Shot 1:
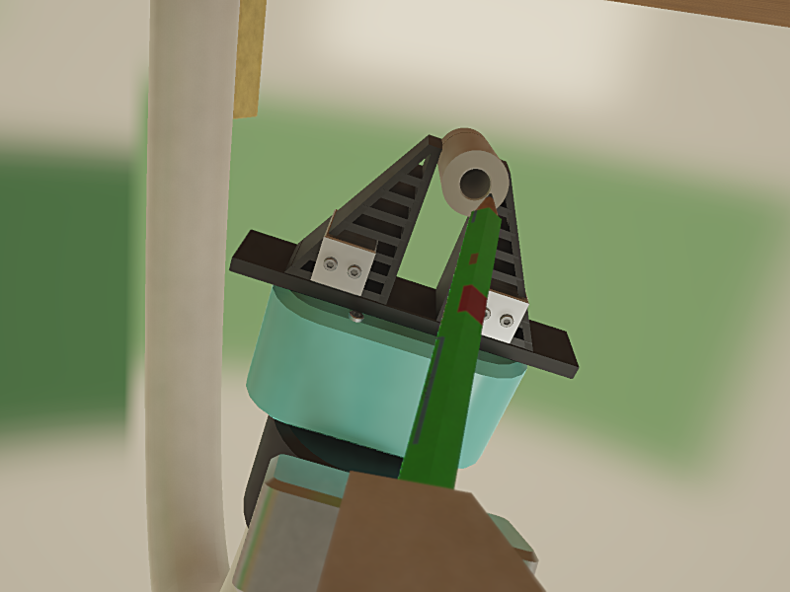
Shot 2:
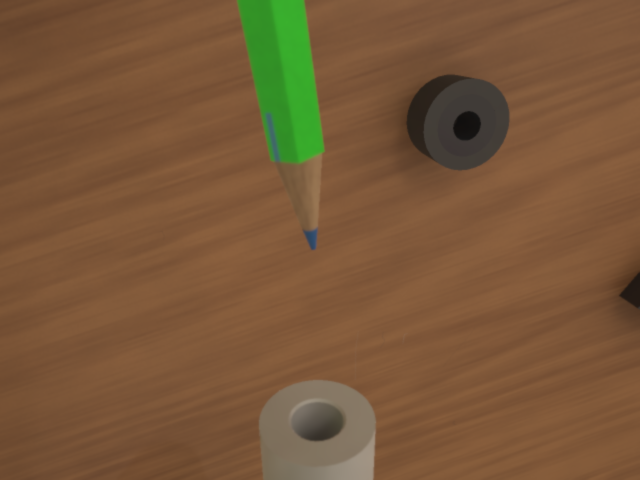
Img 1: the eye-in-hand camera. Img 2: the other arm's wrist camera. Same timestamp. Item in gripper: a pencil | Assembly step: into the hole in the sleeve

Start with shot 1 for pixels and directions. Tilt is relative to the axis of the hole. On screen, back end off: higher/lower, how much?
Lower, 10°

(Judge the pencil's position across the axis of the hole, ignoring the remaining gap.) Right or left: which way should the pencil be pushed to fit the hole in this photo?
It should be pushed to the left.

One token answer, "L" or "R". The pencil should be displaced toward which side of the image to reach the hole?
L

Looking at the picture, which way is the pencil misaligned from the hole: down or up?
Up

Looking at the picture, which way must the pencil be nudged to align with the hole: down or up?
Down

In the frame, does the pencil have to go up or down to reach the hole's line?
It has to go down in the frame.

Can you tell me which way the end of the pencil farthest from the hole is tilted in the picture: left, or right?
Left

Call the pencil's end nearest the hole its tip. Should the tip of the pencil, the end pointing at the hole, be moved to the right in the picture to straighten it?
No
